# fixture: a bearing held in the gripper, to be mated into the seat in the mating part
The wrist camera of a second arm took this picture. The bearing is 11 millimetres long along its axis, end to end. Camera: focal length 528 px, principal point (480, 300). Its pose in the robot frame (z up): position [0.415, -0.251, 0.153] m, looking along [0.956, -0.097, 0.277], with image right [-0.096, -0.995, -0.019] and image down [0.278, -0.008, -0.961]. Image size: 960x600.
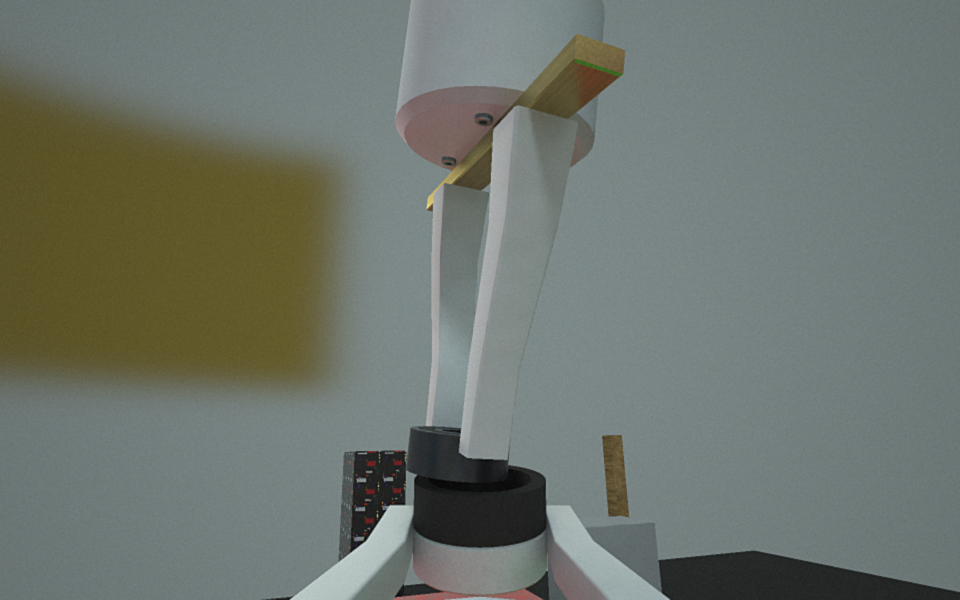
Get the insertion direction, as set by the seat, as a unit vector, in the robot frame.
[0.20, 0.00, -0.98]
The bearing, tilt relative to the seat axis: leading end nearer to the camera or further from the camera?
nearer
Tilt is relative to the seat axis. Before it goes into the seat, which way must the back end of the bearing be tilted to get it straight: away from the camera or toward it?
The back end must be tilted 4.7° toward the camera.
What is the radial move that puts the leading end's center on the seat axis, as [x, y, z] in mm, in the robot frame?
[1.2, -6.7, 0.2]
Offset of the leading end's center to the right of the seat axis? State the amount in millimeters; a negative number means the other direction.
-6.6
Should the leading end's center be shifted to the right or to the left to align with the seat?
right
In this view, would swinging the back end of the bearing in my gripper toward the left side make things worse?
No
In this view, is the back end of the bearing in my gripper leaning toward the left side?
No
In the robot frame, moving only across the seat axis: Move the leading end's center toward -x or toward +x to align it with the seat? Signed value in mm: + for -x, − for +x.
-1.2
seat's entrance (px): (480, 478)
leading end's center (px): (456, 472)
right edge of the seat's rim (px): (531, 477)
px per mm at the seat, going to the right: 3.5
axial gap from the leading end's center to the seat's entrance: 1.9 mm
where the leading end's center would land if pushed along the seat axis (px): (456, 479)
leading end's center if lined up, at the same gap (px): (480, 470)
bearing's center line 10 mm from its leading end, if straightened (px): (456, 436)
